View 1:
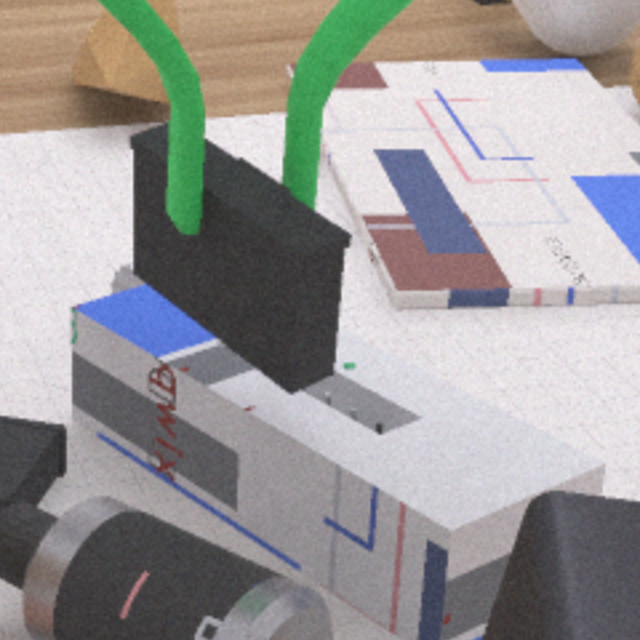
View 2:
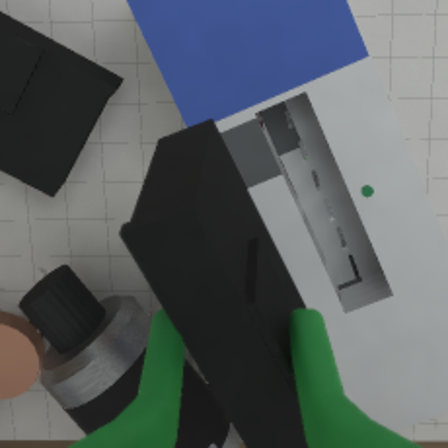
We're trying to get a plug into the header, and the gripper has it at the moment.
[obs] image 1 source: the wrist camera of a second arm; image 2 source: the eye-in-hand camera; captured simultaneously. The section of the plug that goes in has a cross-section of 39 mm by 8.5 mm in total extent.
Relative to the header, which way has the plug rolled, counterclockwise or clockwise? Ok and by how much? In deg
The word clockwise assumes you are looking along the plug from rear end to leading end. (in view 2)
0 degrees
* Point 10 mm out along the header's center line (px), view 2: (334, 231)

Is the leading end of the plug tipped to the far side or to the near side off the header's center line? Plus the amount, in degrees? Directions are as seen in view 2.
Near side, 10 degrees

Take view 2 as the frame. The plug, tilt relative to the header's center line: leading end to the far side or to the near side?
Near side
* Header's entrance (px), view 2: (326, 207)
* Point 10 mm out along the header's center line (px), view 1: (318, 322)
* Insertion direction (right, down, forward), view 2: [0.03, -0.24, 0.97]

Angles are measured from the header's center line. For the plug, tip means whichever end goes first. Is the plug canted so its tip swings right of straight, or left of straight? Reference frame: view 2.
Right

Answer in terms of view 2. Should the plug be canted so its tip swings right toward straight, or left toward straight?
Left
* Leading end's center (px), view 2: (240, 234)
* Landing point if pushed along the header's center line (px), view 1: (228, 388)
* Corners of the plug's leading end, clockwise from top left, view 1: (133, 275), (176, 258), (334, 376), (290, 396)
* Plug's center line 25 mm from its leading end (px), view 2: (231, 353)
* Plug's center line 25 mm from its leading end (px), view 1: (236, 184)
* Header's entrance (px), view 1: (315, 379)
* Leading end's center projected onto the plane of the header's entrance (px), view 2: (241, 207)
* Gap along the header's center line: 11 mm

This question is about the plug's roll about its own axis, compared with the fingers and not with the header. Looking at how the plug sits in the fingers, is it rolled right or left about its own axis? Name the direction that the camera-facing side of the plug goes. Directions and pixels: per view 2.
Left
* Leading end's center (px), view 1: (230, 324)
